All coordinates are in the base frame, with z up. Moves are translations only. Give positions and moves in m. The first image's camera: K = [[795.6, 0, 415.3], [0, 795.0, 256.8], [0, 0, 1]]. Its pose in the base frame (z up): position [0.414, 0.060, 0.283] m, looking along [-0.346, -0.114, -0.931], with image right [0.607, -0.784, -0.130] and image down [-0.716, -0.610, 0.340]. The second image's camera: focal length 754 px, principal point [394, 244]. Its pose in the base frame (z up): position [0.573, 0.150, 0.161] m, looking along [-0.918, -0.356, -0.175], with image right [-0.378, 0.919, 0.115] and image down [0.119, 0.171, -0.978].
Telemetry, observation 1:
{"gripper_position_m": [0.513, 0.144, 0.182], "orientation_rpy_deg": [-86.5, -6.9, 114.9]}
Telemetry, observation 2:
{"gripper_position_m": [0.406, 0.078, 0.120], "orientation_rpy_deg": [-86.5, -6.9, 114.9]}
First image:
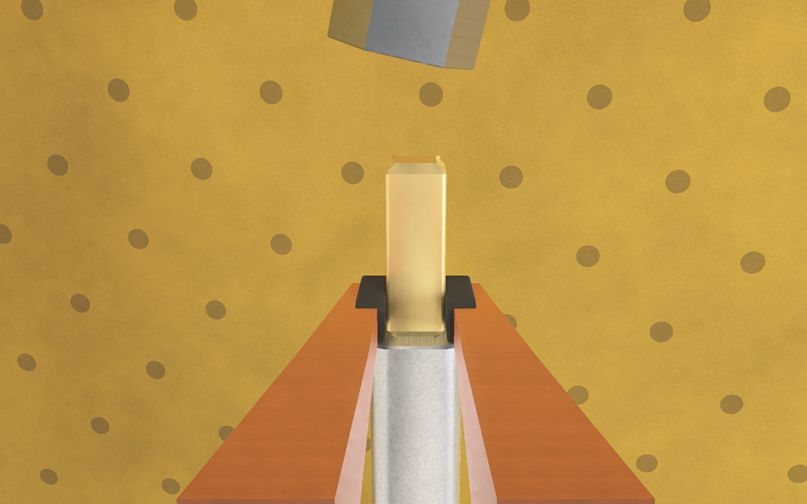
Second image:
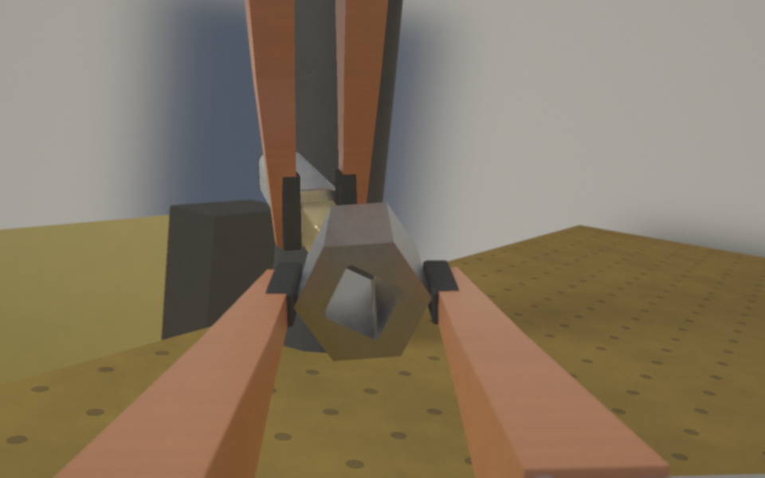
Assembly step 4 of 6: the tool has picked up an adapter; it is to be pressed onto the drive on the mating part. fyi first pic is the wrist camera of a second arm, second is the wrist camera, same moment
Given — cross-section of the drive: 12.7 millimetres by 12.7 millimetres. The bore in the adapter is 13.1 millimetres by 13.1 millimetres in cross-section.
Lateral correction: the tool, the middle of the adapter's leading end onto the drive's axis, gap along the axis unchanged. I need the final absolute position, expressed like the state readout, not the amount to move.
[0.407, 0.076, 0.115]
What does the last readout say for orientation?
[-86.5, -6.9, 114.9]
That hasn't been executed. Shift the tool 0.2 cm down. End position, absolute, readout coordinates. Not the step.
[0.406, 0.078, 0.118]
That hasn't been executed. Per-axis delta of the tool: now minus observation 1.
[-0.107, -0.066, -0.062]
